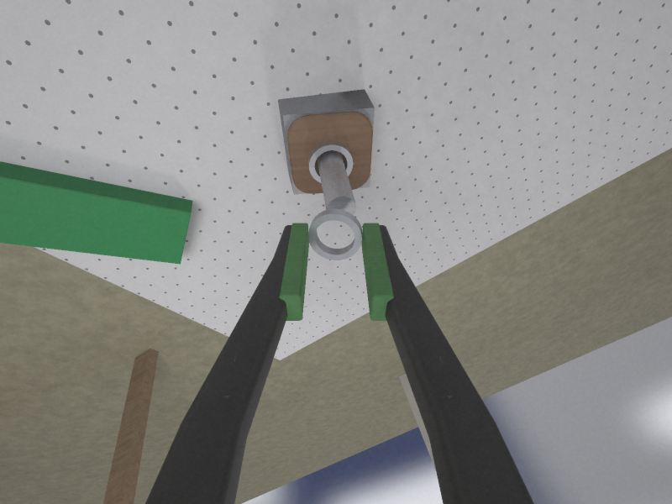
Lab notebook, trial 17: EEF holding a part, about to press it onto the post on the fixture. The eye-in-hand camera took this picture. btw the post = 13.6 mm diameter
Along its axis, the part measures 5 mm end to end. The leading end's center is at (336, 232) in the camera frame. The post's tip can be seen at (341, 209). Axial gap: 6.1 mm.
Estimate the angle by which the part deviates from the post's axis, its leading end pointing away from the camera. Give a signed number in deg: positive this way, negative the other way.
15

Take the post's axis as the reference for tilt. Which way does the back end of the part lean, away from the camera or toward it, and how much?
Toward the camera, 15 degrees.

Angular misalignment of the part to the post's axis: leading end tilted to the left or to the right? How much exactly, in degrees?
right, 11°

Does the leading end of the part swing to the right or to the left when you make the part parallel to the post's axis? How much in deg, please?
left, 11°

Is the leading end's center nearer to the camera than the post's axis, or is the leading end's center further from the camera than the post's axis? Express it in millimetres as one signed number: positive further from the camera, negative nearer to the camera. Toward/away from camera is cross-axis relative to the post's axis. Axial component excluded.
7.4

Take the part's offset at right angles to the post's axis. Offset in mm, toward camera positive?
-7.4 mm
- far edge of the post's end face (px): (343, 220)
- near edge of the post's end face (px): (339, 197)
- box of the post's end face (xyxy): [326, 196, 356, 220]
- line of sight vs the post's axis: 39°
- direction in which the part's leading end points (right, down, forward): [0.12, -0.53, 0.84]
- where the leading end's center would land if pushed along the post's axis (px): (334, 223)
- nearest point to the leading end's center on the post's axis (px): (343, 217)
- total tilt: 18°
